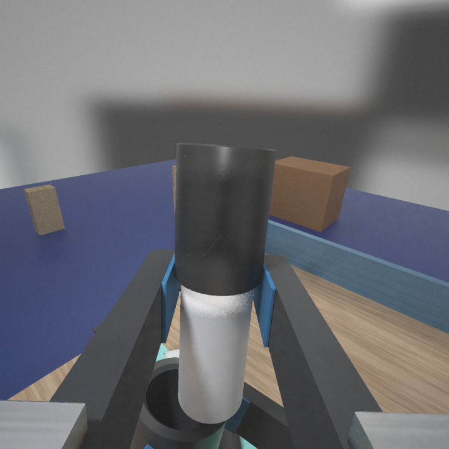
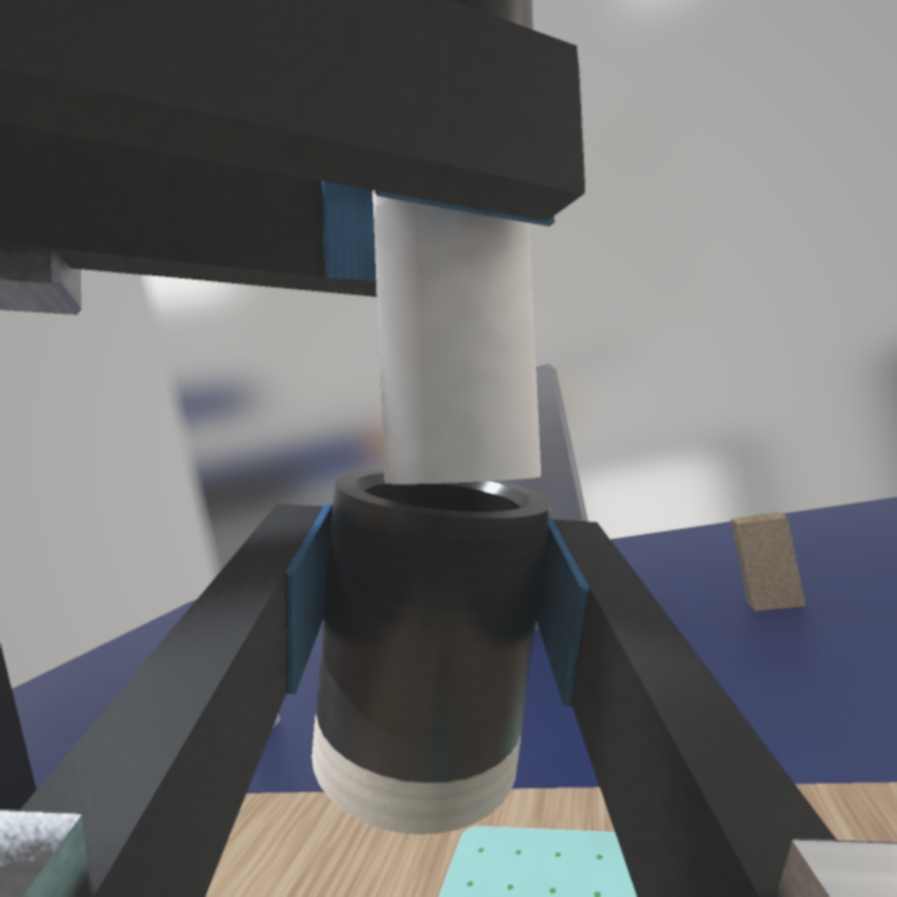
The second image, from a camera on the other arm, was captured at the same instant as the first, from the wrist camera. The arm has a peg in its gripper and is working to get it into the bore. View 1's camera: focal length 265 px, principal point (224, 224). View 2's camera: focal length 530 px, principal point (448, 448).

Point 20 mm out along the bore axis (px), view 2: (453, 394)
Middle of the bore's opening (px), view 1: (182, 392)
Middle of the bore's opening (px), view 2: (443, 489)
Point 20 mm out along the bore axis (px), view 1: (193, 355)

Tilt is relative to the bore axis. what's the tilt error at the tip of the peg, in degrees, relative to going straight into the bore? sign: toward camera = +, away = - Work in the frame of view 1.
-6°

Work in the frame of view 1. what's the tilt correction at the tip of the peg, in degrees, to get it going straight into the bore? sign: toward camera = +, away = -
+6°
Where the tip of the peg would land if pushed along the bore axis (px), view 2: (460, 503)
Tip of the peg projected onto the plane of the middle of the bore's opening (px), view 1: (208, 400)
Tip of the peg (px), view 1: (210, 392)

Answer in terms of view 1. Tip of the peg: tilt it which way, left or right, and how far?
10° to the left

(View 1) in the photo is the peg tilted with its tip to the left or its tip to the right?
right
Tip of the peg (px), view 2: (462, 479)
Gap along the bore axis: 5 mm
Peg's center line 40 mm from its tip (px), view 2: (453, 269)
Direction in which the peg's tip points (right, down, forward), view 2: [0.04, 1.00, -0.03]
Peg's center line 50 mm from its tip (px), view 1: (216, 294)
